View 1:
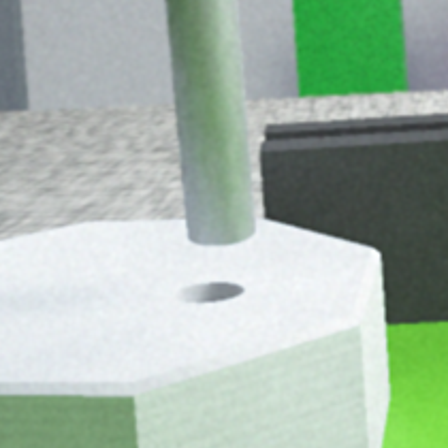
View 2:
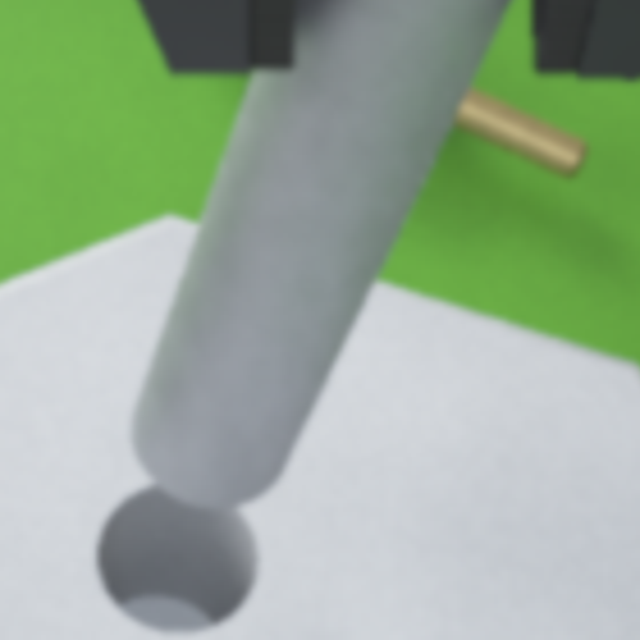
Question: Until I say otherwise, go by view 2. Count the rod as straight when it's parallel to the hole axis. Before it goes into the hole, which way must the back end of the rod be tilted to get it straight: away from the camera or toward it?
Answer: The back end must be tilted 6° toward the camera.

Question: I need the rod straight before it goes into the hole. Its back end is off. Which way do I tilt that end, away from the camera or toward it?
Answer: Toward the camera.

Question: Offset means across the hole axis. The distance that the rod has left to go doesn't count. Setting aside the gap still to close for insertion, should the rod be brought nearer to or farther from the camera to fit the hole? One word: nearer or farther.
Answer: nearer

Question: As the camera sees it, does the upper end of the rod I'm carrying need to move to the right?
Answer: No
